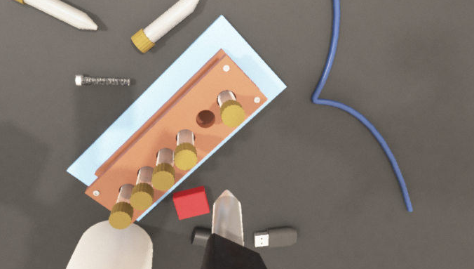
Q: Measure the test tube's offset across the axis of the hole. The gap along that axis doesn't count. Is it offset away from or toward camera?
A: Away
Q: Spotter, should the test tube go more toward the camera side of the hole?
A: Yes
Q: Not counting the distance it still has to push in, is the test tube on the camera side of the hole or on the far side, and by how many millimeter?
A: On the far side, 2.7 mm.
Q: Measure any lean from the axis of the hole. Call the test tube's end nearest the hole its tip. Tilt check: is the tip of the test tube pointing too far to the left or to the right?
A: right
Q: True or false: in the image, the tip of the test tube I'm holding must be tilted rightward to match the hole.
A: False
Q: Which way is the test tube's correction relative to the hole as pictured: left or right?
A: Left
